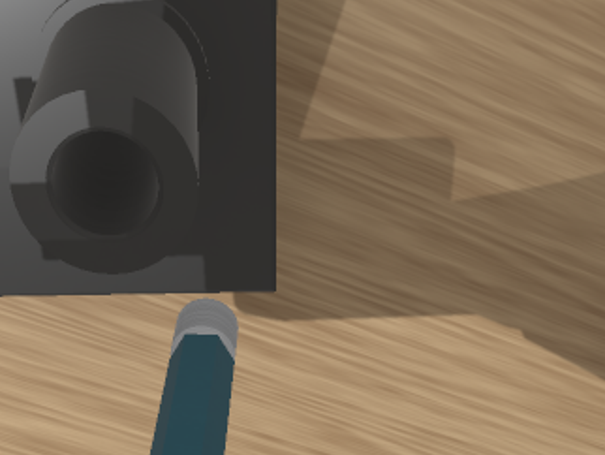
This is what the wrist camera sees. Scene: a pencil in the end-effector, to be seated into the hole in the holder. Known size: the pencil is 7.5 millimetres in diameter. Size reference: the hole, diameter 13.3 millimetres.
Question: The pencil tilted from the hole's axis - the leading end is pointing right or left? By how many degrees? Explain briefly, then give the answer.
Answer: Leading end at x=207, y=323
20 mm back along its center line: x=194, y=408
If it were straight, that would be at x=210, y=410
The difference has a component of 16.0 px left
At about 9.4 px/mm, that's 16.0 / 9.4 = 1.7 mm
Its back end leans asin(1.7 / 20) = 5° that way, so its leading end points right
Answer: right, 5 deg
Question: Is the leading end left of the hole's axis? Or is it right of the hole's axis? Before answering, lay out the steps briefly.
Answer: Leading end at x=207, y=323, hole at x=105, y=186
Gap along the axis ≈ 17.2 mm
Pushed straight in, it lands at x=206, y=263
Its miss has a component of 105.3 px right
Scale that way ≈ 7.81 px/mm
Offset = 105.3 / 7.81 = 13.5 mm
Answer: right
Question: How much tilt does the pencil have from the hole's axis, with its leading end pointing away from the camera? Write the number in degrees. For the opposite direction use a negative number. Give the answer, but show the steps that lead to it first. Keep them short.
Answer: If it were straight, the pencil would be seen about 27° from end-on
It's seen about 27° from end-on
Its back end leans 27 - 27 = 0°
Answer: 0
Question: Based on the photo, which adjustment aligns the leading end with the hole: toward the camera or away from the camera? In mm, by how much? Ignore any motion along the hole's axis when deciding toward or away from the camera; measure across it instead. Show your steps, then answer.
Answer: Leading end at x=207, y=323, hole at x=105, y=186
Gap along the axis ≈ 17.2 mm
Pushed straight in, it lands at x=206, y=263
Its miss has a component of 65.8 px away from the camera
Scale that way ≈ 7.44 px/mm
Offset = 65.8 / 7.44 = 8.8 mm
Answer: toward, 8.8 mm
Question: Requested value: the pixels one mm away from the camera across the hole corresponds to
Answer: 7.8
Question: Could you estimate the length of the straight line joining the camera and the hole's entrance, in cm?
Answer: 14.8 cm
